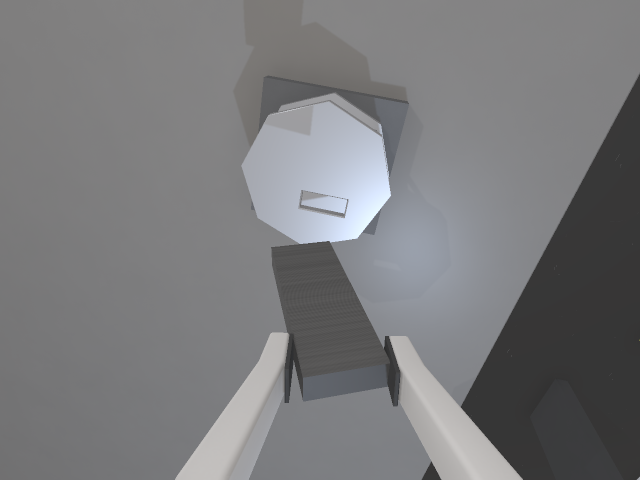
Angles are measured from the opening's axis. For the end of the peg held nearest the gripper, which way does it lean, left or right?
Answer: right
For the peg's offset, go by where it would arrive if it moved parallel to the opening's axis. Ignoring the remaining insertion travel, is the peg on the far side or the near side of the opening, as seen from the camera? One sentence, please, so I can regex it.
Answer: It is on the near side.
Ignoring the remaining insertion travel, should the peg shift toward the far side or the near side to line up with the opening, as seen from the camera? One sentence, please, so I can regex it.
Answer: It should shift toward the far side.
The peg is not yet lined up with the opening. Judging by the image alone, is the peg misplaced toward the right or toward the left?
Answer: Toward the left
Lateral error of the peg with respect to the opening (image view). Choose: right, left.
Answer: Left
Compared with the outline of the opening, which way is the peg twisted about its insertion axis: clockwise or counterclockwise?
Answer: It's twisted counterclockwise.
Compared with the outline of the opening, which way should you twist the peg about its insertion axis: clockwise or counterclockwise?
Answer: Twist it clockwise.
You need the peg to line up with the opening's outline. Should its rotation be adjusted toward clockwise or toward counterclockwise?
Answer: It should be adjusted toward clockwise.
